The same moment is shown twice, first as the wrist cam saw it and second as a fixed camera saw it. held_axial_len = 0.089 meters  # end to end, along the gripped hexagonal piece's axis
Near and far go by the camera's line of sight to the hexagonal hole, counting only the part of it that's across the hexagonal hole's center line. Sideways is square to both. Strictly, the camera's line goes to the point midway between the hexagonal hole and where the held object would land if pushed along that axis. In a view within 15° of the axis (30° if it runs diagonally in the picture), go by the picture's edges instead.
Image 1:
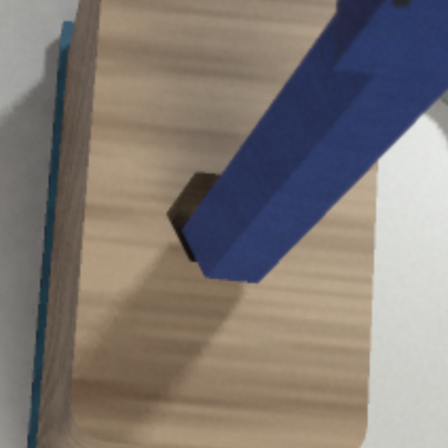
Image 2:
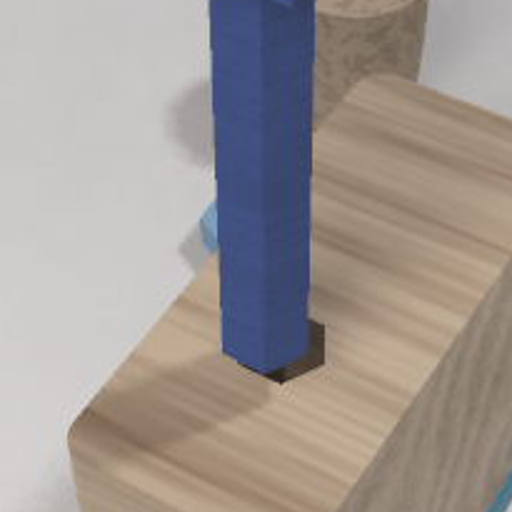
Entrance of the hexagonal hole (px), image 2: [281, 344]
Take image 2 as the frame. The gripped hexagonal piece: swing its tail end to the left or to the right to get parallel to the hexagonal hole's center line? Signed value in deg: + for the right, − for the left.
-1
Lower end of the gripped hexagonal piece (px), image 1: [233, 236]
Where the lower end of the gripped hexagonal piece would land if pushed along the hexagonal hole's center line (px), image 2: [266, 370]
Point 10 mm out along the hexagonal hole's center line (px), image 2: [279, 290]
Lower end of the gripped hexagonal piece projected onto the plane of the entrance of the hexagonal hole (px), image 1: [222, 255]
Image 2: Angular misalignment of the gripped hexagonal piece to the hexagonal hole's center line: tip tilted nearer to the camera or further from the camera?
Further
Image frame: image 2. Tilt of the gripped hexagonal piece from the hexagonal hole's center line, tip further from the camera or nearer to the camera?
Further
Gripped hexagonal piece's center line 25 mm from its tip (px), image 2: [264, 196]
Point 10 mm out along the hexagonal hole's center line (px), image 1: [237, 186]
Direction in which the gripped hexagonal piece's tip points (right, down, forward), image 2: [0.03, 0.66, 0.75]
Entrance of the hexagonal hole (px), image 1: [219, 218]
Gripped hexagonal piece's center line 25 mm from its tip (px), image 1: [298, 158]
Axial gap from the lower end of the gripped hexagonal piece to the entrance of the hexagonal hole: 6.4 mm
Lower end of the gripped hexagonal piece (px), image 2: [265, 336]
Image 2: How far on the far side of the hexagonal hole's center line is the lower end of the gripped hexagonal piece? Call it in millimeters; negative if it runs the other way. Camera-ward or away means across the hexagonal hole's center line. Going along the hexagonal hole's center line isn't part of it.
-3.9
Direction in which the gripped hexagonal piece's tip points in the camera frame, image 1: [-0.10, 0.14, 0.98]
